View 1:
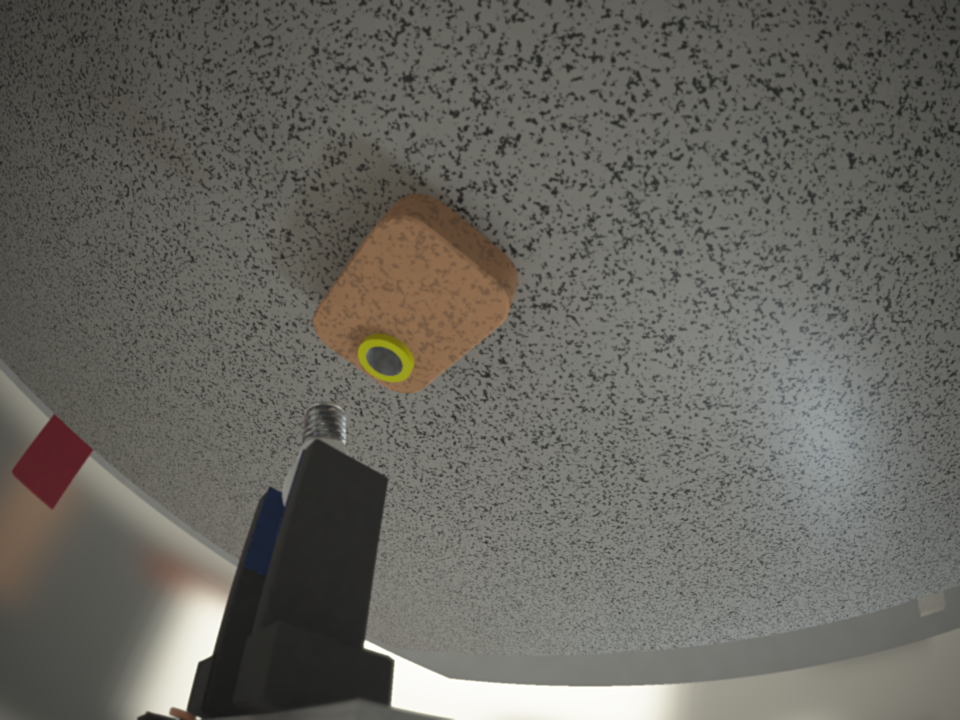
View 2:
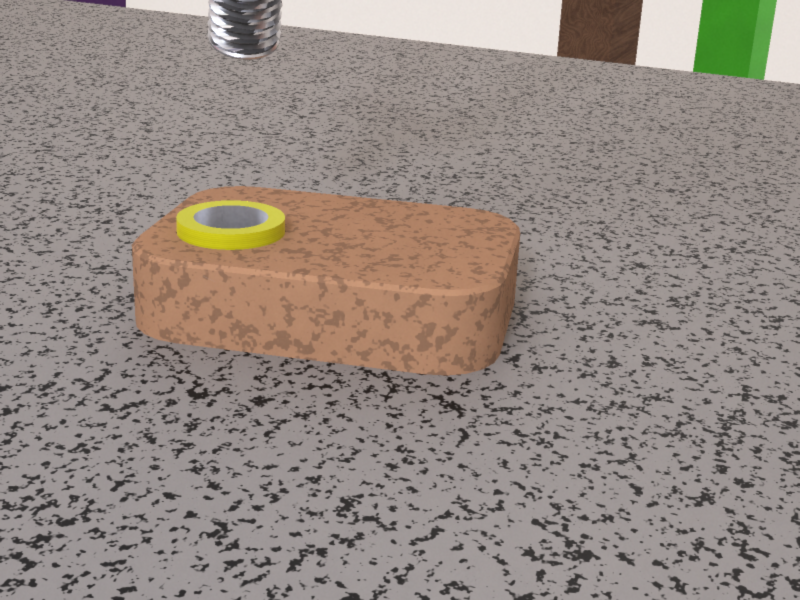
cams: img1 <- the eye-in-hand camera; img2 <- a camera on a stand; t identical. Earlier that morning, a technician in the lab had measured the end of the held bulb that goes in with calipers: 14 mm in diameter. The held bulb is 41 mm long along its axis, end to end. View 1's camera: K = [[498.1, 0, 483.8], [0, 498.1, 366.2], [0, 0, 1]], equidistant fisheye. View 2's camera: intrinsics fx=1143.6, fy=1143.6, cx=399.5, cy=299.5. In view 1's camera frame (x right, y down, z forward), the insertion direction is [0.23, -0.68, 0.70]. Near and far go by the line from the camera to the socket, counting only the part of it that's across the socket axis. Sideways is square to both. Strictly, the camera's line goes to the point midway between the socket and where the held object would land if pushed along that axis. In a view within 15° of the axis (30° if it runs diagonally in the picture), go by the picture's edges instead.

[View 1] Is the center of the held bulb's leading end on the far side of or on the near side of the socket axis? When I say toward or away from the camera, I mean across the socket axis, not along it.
near side
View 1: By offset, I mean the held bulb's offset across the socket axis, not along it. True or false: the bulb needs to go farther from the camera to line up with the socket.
True
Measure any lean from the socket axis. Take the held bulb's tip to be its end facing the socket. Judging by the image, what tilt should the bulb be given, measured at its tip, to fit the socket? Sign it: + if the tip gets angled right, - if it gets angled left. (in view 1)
22°
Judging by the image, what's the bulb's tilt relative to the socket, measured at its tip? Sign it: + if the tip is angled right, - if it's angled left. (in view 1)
-22°
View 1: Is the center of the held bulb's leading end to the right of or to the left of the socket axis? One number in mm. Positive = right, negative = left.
-9.1
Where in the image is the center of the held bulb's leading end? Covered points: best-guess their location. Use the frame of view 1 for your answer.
(325, 413)
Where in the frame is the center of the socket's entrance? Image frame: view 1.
(384, 361)
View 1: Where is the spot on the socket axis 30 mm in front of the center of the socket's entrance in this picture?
(351, 423)
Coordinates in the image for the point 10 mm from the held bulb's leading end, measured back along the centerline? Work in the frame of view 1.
(324, 439)
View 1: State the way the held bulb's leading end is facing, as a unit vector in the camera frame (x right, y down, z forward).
[-0.16, -0.75, 0.65]
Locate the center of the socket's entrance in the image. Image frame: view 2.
(231, 216)
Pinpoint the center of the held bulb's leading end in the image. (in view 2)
(243, 41)
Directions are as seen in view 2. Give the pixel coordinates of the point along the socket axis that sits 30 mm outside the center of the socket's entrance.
(228, 63)
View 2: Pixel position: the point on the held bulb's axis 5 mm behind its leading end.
(244, 18)
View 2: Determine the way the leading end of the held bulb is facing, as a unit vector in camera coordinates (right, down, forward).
[-0.13, 0.71, 0.69]
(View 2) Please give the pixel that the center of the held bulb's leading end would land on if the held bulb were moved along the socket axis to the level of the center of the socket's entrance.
(245, 203)
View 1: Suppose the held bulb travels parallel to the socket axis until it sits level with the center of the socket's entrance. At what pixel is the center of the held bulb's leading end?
(363, 347)
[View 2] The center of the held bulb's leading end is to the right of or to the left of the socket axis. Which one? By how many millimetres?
right, 2.9 mm
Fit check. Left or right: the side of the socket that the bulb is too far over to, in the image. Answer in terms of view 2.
Right
